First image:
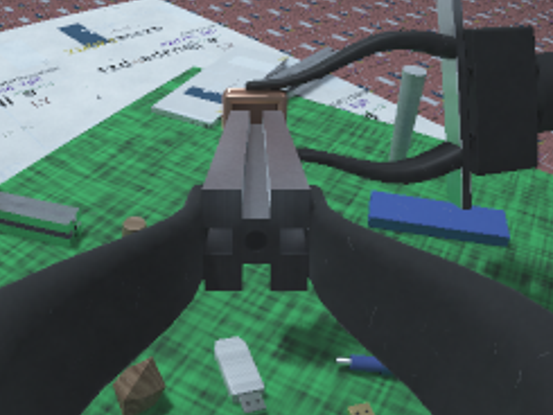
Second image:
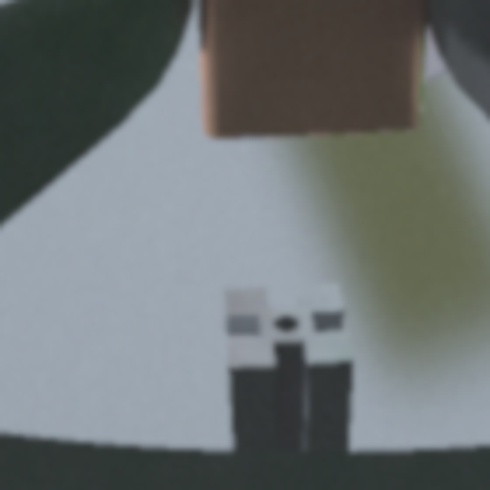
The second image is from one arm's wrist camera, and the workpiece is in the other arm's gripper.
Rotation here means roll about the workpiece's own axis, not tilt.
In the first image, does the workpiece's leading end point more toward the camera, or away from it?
away
